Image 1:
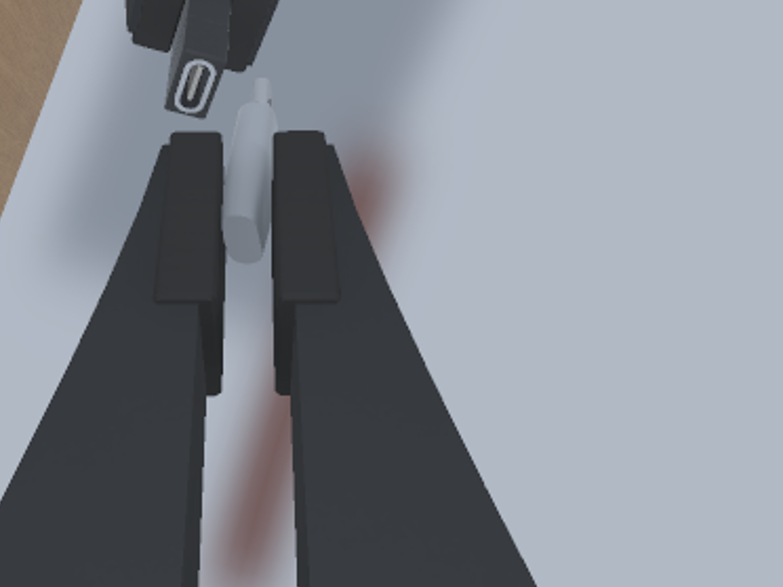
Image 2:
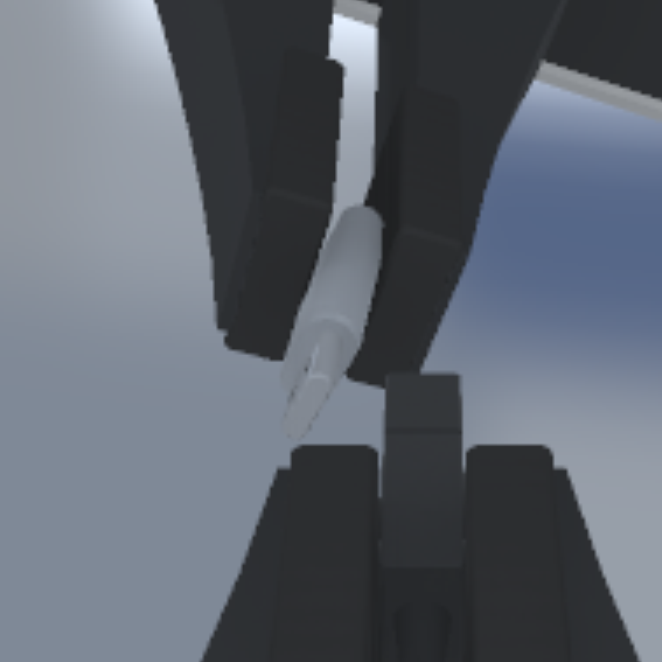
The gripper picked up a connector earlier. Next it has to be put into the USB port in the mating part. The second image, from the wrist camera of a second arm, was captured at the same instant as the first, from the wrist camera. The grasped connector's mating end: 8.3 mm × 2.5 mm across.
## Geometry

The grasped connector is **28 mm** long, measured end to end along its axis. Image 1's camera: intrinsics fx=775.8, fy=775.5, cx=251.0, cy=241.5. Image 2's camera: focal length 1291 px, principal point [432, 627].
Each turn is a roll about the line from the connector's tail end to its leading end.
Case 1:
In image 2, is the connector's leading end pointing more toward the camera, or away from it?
toward

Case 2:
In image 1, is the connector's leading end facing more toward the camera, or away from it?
away

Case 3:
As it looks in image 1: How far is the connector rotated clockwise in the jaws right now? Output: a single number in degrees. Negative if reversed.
-9

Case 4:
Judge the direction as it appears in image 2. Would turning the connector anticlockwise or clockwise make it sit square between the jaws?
anticlockwise
